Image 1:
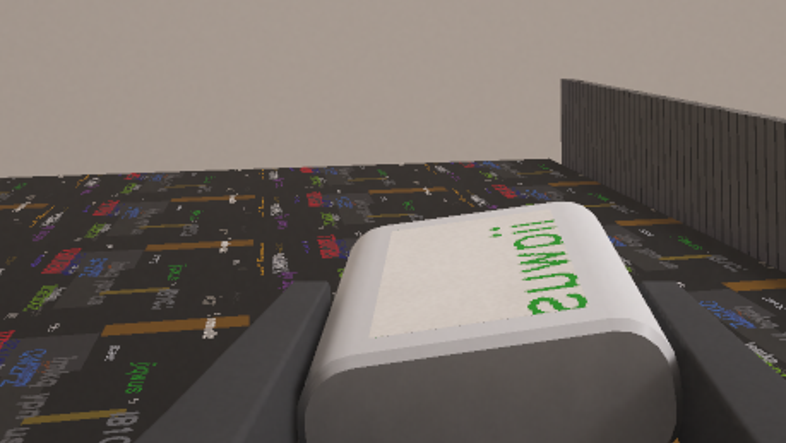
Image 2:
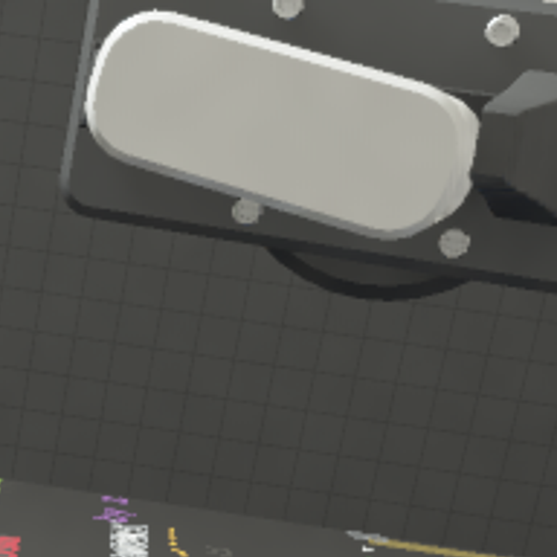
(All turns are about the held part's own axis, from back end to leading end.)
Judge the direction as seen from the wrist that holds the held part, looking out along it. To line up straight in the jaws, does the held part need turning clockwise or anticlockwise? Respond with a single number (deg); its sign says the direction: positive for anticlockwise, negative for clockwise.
-8
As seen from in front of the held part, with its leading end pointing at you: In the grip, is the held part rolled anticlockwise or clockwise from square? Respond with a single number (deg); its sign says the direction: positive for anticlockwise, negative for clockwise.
-8
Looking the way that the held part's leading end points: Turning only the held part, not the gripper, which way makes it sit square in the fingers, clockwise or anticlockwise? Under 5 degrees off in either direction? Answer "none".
Clockwise
